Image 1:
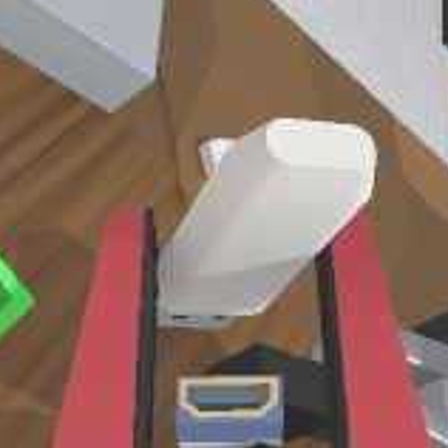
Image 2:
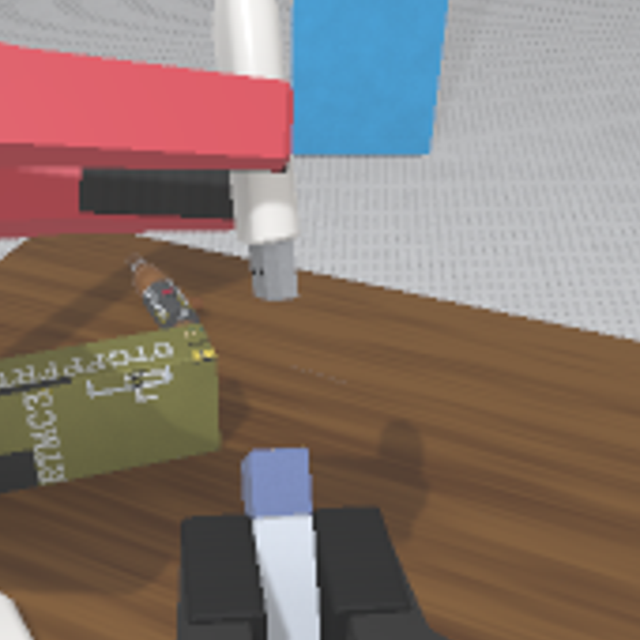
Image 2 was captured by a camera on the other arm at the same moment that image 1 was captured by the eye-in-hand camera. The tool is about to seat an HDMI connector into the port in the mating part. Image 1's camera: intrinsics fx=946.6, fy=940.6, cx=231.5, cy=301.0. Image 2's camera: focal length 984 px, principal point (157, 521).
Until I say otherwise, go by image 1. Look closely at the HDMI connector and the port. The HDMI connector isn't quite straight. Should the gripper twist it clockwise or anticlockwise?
clockwise
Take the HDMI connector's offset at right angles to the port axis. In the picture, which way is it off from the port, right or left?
left
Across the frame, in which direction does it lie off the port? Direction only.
left
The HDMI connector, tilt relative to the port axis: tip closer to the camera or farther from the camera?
Farther
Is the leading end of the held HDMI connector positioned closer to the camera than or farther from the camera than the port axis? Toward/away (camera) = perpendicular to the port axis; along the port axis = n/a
Farther
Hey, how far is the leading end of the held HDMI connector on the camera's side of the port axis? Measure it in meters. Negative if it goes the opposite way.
-0.003
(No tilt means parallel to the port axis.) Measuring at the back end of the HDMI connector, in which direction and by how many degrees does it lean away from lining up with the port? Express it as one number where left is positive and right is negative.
-19.1°
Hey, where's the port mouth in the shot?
(228, 397)
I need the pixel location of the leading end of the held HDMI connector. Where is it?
(190, 313)
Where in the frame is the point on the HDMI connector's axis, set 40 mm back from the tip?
(294, 180)
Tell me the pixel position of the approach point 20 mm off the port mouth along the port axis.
(226, 346)
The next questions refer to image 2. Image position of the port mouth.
(272, 453)
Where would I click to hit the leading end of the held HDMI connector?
(274, 296)
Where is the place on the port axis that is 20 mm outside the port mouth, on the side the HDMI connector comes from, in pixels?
(264, 328)
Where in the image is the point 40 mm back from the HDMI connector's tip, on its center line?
(245, 29)
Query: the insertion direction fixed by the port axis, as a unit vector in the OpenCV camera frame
[0.06, 1.00, -0.02]
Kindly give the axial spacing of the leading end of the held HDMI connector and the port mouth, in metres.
0.026 m
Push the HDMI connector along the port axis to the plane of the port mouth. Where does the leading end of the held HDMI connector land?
(284, 455)
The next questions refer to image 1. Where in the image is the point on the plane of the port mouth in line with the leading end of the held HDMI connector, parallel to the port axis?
(198, 384)
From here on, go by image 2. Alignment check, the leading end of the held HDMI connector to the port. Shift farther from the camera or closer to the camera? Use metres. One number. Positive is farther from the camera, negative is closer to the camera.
-0.005
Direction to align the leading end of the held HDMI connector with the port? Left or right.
Left
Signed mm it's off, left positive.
-2 mm
